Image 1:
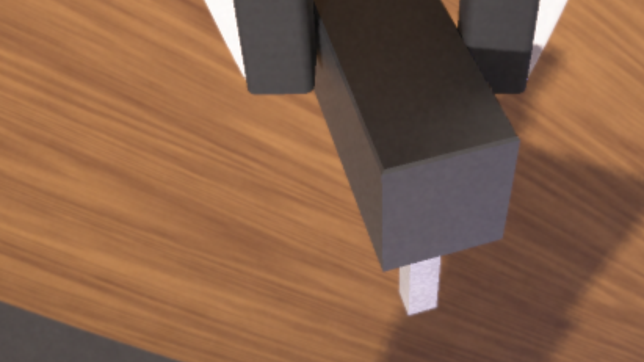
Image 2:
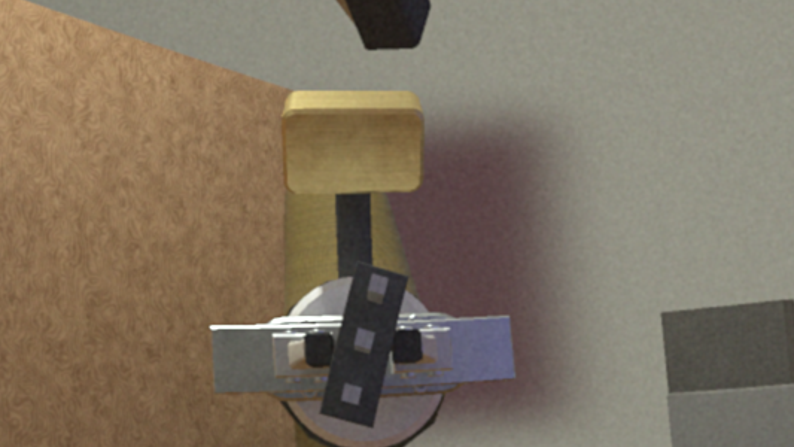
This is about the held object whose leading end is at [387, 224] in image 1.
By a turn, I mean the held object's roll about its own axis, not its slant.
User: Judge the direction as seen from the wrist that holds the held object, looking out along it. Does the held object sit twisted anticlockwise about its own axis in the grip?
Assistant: Yes

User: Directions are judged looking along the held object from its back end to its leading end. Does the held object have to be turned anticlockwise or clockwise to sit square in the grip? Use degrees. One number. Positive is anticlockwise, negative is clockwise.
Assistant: -18

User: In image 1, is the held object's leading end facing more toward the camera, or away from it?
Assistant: Away

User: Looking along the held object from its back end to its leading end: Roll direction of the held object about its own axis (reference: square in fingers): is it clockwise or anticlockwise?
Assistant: Anticlockwise
